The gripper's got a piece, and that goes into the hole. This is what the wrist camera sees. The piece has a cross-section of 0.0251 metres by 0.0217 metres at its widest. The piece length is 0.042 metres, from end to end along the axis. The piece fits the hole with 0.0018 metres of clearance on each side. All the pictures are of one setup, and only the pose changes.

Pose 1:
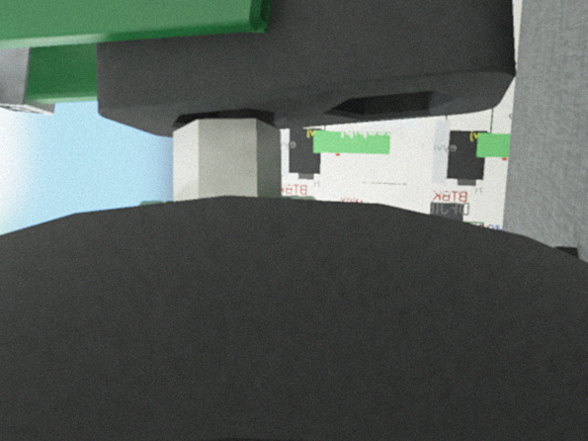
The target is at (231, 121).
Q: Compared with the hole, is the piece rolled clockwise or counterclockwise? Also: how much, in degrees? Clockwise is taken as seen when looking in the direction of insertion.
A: 17° clockwise
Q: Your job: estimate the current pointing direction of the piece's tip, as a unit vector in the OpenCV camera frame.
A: [-0.01, -0.99, 0.11]
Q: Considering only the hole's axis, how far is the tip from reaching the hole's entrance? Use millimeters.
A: 2.7 mm

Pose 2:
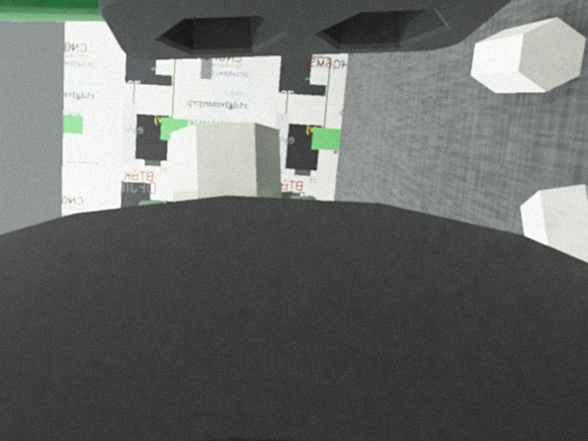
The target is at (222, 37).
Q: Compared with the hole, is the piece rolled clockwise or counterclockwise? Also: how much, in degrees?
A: 0°
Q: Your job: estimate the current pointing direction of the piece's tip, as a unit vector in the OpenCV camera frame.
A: [-0.03, -1.00, 0.03]
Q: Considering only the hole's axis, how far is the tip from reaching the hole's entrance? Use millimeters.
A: 21.9 mm

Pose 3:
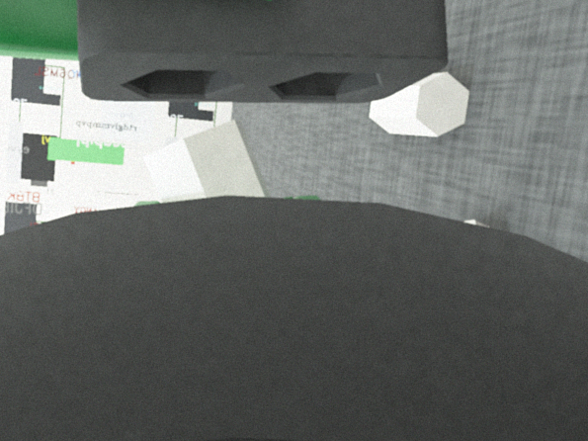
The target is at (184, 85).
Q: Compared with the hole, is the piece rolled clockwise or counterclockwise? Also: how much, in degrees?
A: 9° clockwise
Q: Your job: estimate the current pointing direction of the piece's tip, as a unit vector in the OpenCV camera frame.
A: [-0.37, -0.93, -0.07]
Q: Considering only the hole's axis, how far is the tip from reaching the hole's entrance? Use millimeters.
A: 15.0 mm

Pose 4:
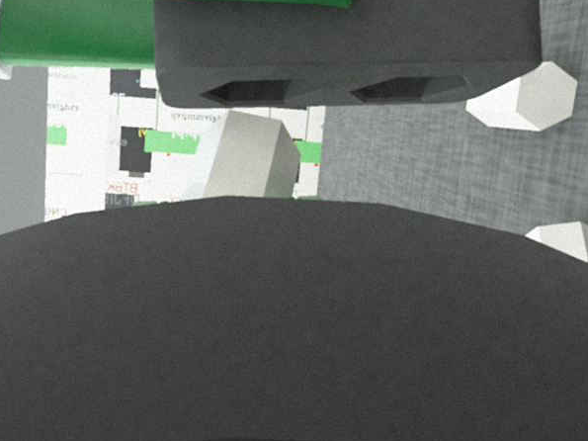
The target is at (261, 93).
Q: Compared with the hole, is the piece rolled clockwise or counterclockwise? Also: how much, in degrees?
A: 3° counterclockwise
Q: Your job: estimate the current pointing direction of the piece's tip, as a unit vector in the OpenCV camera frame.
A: [0.23, -0.81, 0.53]
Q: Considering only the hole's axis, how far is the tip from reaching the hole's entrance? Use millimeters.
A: 12.1 mm

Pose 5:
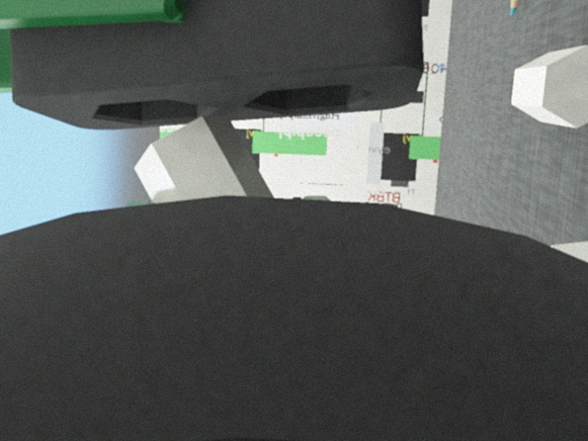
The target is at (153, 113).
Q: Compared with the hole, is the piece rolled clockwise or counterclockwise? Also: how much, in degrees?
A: 12° clockwise
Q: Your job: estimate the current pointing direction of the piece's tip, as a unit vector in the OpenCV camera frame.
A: [-0.48, -0.87, 0.13]
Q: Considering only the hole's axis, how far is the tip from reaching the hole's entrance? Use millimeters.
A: 7.1 mm

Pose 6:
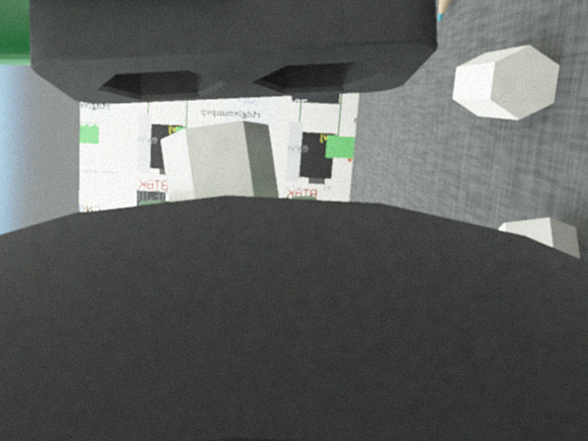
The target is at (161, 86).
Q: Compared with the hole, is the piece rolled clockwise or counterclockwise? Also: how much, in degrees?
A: 3° clockwise
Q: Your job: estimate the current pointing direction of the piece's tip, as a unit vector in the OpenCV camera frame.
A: [-0.14, -0.99, 0.02]
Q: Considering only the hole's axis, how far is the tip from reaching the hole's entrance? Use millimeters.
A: 12.1 mm

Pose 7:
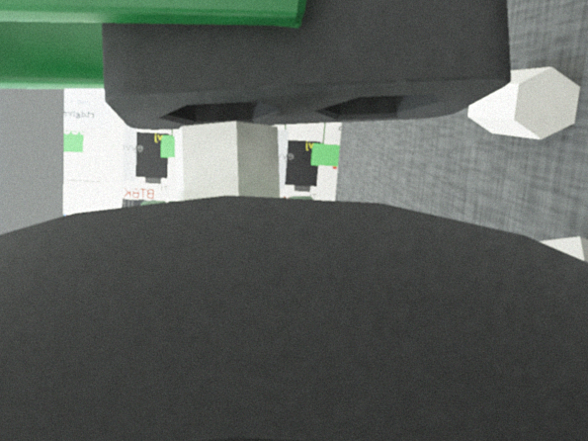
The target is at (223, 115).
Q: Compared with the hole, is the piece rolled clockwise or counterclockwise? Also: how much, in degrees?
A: 19° counterclockwise
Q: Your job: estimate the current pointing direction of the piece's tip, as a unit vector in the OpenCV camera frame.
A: [-0.03, -1.00, 0.03]
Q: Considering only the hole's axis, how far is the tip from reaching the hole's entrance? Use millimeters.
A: 4.6 mm

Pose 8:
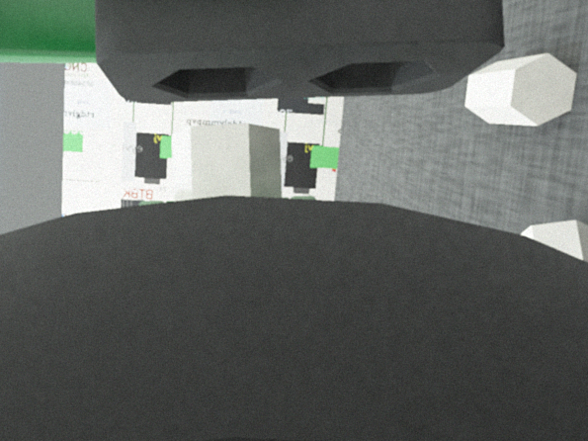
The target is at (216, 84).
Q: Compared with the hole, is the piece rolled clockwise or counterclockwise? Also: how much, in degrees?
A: 7° counterclockwise
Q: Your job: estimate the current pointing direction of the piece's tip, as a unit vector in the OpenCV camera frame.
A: [-0.03, -1.00, 0.00]
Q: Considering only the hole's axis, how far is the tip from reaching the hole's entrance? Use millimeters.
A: 12.0 mm
